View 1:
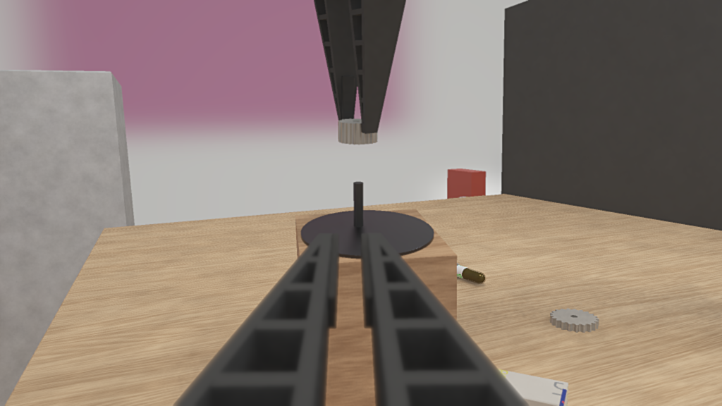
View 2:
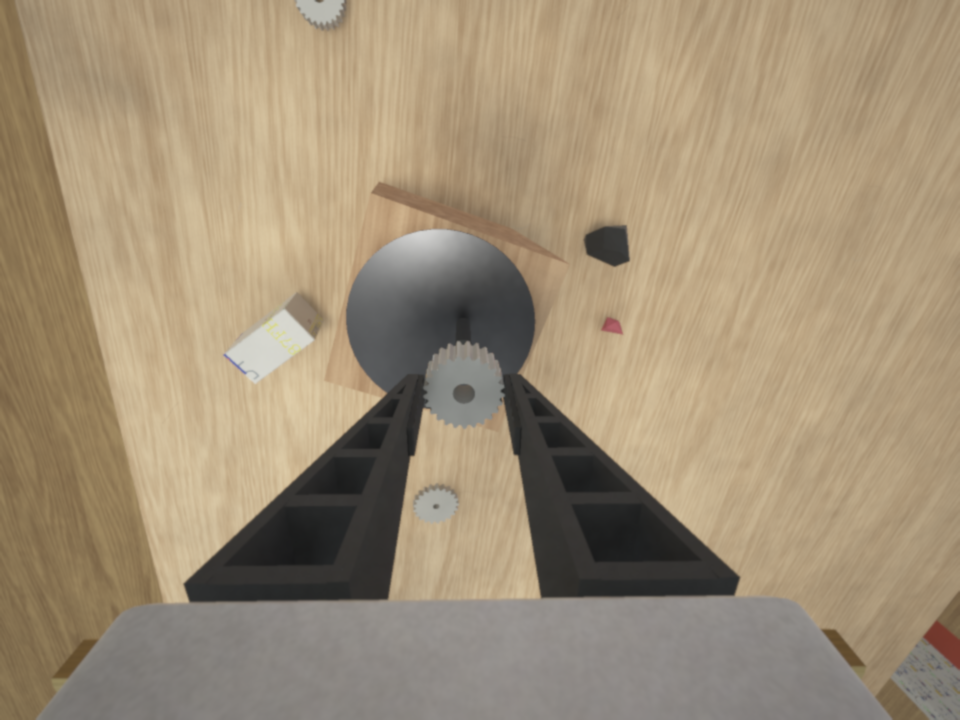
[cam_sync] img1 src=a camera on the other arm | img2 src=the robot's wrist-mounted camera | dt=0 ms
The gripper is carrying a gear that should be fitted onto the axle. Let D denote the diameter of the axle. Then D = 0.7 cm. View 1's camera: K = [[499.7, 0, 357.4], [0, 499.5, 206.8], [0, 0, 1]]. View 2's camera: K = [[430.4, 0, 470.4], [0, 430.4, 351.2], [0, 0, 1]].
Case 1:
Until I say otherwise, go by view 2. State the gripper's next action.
It's lined up and straight, so slide it straight on.
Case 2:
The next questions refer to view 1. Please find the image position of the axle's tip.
(358, 182)
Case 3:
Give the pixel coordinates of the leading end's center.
(357, 141)
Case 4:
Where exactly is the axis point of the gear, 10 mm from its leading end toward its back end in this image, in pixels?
(358, 126)
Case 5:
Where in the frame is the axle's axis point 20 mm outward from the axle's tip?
(358, 154)
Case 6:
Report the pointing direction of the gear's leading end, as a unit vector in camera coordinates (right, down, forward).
[0.00, 0.96, 0.29]
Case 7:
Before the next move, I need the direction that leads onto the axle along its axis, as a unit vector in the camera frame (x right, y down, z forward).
[0.00, 0.96, 0.30]
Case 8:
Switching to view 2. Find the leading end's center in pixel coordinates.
(463, 376)
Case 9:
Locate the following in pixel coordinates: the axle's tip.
(463, 347)
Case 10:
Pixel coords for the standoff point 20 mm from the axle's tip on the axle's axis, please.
(463, 366)
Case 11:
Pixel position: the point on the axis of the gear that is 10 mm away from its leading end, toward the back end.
(463, 388)
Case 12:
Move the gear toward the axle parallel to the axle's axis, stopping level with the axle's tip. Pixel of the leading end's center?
(463, 347)
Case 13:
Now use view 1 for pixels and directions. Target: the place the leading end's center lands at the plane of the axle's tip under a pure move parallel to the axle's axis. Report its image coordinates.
(358, 182)
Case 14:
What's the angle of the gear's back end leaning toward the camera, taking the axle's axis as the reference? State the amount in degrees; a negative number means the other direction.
0
